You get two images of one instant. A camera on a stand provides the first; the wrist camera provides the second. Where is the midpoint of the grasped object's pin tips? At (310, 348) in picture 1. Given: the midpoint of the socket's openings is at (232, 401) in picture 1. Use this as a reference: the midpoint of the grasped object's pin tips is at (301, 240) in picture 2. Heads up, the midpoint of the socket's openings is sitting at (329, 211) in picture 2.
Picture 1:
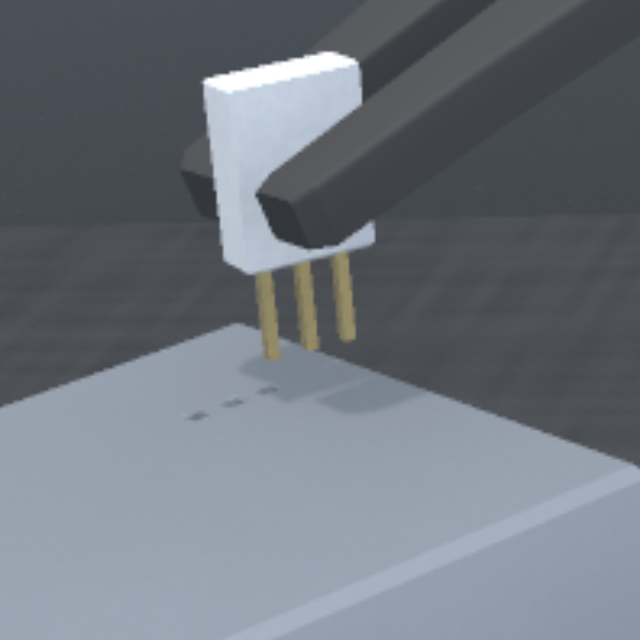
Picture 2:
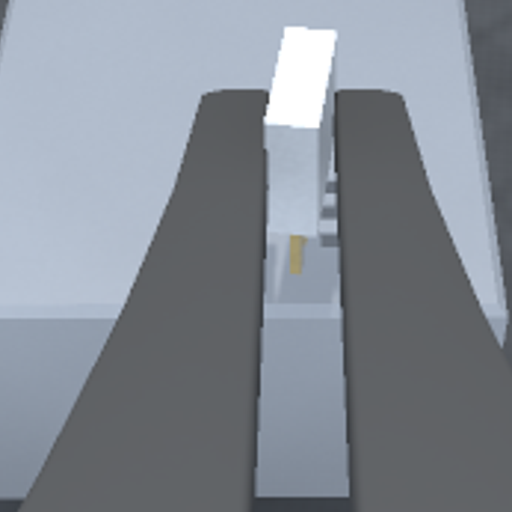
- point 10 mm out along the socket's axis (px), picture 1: (215, 284)
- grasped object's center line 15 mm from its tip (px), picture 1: (290, 167)
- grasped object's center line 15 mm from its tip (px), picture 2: (301, 135)
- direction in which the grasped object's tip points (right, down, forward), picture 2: [0.00, 0.70, 0.71]
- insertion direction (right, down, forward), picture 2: [0.00, 0.72, 0.69]
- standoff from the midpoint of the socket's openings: 3.2 mm
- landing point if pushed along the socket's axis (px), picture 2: (301, 261)
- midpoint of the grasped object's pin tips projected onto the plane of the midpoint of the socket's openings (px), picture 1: (315, 385)
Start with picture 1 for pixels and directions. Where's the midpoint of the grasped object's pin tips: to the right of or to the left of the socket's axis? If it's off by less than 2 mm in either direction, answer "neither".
right
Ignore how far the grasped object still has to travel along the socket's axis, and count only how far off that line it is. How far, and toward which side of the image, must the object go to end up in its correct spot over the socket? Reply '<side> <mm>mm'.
left 7.0mm
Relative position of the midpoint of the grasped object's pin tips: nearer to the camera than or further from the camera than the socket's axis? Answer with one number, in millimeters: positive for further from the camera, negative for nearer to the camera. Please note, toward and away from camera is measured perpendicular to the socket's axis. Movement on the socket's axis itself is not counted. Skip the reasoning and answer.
1.0
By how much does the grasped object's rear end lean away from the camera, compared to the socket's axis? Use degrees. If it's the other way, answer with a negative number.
1
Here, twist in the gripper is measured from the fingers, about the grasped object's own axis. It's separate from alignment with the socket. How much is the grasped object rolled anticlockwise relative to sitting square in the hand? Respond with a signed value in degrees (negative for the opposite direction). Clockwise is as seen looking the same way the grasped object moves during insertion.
-8
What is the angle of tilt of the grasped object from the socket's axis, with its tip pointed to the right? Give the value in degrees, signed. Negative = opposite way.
-1
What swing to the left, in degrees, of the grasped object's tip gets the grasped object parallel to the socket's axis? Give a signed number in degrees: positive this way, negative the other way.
-1
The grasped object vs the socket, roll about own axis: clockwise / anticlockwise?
clockwise
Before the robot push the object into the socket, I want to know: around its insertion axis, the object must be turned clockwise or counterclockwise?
Counterclockwise
